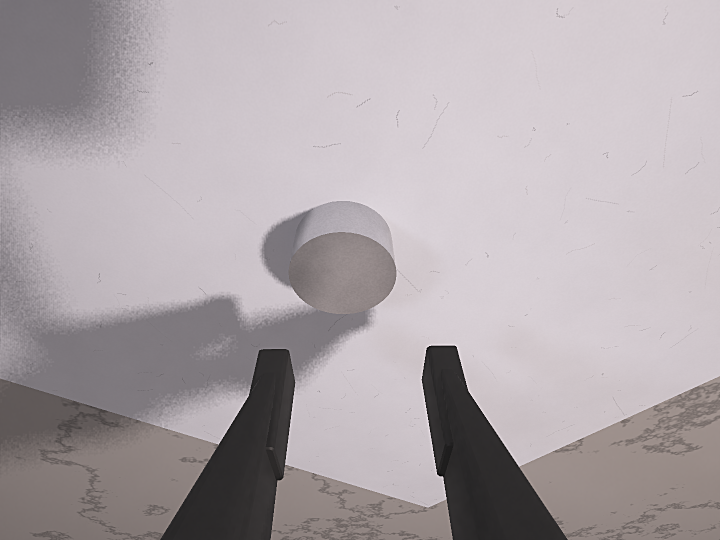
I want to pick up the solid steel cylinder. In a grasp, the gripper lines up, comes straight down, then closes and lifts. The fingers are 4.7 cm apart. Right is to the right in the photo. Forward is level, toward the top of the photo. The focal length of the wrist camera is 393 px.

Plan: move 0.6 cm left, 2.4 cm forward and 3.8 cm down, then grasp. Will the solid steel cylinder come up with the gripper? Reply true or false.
true
